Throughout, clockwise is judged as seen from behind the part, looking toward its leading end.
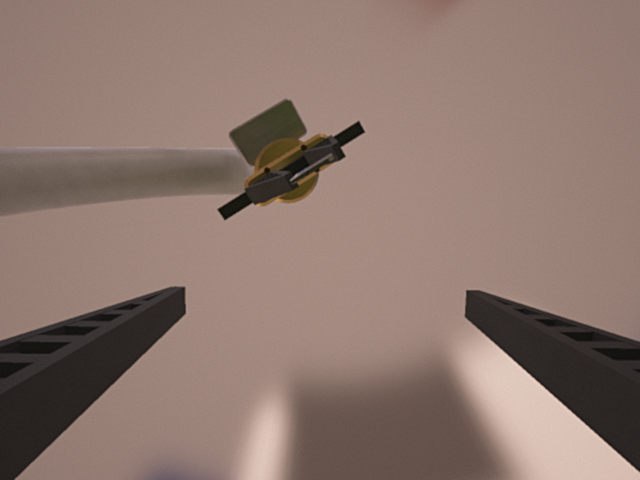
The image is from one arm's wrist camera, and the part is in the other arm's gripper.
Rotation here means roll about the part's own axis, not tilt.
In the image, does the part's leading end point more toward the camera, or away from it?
Toward
